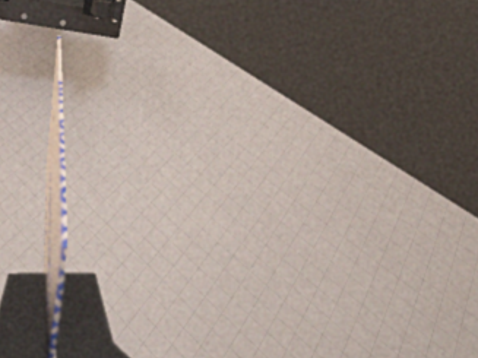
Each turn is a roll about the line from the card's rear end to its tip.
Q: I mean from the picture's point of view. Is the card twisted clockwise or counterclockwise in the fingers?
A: clockwise

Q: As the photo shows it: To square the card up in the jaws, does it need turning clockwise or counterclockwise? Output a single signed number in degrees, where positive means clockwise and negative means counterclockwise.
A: -4
